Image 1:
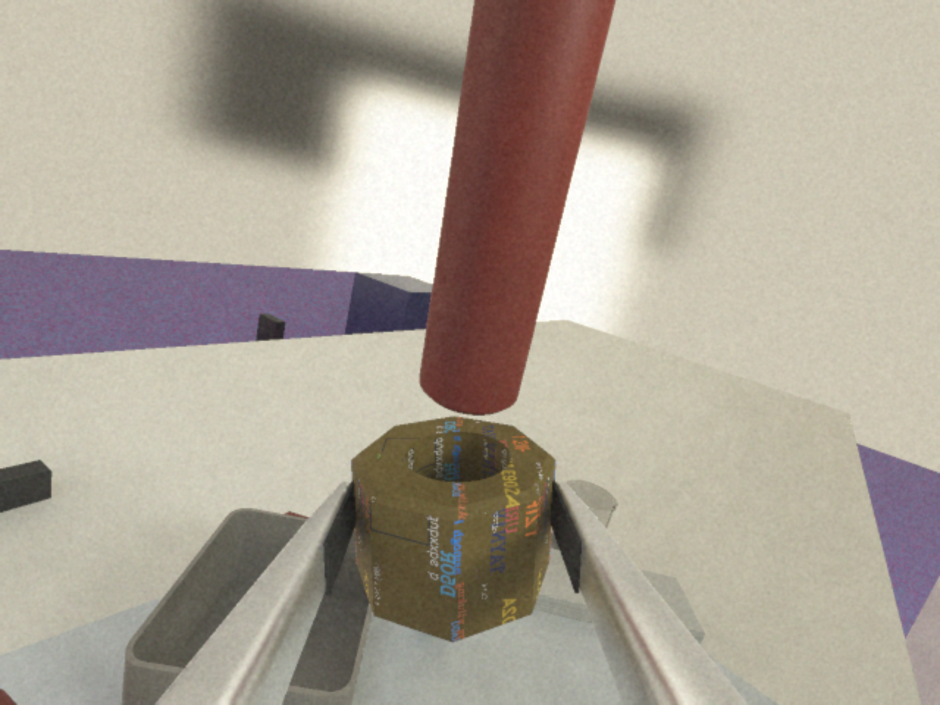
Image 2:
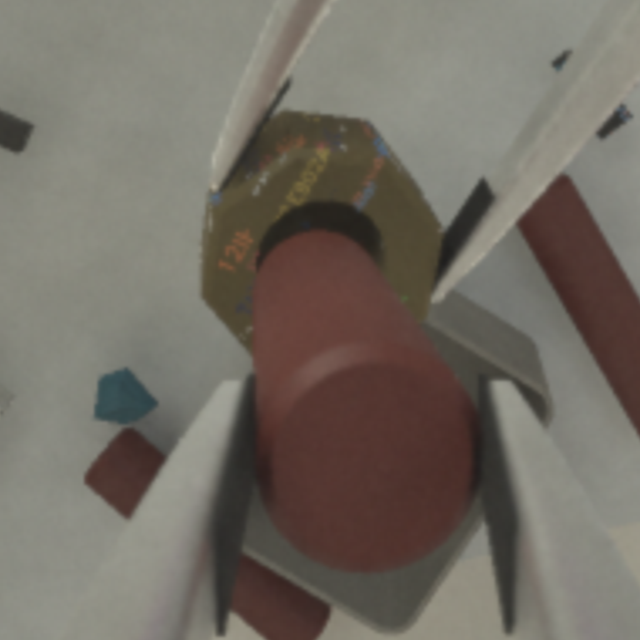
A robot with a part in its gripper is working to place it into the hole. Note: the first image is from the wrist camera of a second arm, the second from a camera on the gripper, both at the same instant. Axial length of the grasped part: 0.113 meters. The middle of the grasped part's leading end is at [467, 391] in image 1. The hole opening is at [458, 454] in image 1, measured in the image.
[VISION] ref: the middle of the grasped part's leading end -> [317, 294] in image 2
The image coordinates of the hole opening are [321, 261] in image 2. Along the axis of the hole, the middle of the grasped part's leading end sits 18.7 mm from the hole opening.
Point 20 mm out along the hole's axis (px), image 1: [458, 388]
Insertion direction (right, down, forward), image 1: [-0.01, 0.97, 0.25]
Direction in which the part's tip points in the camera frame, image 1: [-0.17, 0.89, 0.42]
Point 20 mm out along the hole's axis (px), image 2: [331, 296]
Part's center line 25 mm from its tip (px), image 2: [324, 316]
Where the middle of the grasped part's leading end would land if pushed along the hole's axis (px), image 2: [309, 261]
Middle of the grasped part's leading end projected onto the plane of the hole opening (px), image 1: [466, 452]
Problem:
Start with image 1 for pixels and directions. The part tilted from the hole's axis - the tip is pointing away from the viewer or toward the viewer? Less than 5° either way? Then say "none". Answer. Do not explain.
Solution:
Away
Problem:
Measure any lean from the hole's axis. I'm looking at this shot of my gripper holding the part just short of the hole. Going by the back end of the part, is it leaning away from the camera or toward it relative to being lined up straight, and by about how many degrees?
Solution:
Toward the camera, 11°
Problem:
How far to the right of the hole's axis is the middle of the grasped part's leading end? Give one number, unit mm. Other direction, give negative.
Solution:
2.5
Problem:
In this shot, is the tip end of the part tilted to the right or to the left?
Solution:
It's tilted to the left.
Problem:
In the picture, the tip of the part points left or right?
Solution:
left
